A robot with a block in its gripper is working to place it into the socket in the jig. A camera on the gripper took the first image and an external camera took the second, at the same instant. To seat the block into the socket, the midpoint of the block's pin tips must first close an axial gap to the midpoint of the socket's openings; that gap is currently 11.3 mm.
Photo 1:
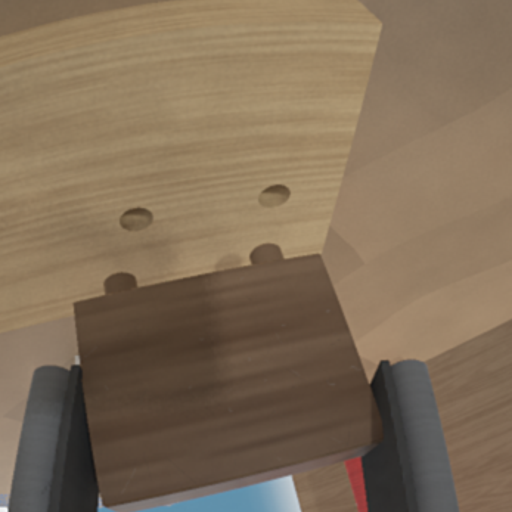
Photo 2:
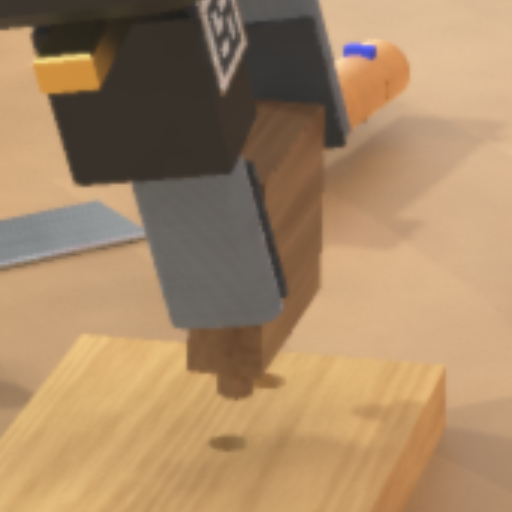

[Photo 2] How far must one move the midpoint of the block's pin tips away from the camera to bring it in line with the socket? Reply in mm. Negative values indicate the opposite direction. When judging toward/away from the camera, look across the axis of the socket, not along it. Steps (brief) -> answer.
Photo 2: leading end at (255, 363), socket at (248, 411)
Photo 1: leading end at (192, 264), socket at (206, 206)
Let g be the gap along the axis, d the offset away from photo 2's camera, and s the offset to the right in photo 2
s ≈ 1.4 mm
In photo 2 it looks 8.2 mm out along the axis: 0.92 g + 0.4 d = 8.2
In photo 1 it looks -5.4 mm across the axis (right is positive): 1.0 d + 0.09 s = -5.4
Solving: g = 11.3 mm, d = -5.5 mm
Answer: +5.5
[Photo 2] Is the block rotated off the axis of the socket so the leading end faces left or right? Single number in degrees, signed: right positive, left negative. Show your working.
Leading end at (255, 363)
30 mm back along its center line: (258, 200)
If it were straight, that would be at (251, 200)
The difference has a component of 6.7 px right
At about 5.98 px/mm, that's 6.7 / 5.98 = 1.1 mm
Its rear end leans asin(1.1 / 30) = 2° that way, so its leading end points left
Answer: -2
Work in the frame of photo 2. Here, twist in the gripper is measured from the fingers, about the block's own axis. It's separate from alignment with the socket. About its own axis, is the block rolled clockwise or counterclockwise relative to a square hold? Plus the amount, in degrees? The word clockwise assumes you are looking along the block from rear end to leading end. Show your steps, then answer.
Across its leading end, its midline runs from (237, 361) to (272, 365)
Square in the fingers, that would run from (237, 362) to (272, 365)
So it's rolled about 1° clockwise
Answer: clockwise, 1°
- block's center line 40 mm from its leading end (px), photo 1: (246, 476)
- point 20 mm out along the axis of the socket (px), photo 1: (229, 289)
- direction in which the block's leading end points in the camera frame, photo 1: [-0.24, -0.91, 0.34]
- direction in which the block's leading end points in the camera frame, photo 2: [0.04, 0.94, 0.33]
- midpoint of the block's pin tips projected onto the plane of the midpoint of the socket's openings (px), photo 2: (256, 424)
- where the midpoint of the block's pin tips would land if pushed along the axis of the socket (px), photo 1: (182, 220)
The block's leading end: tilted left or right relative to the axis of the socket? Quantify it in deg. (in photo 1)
0°
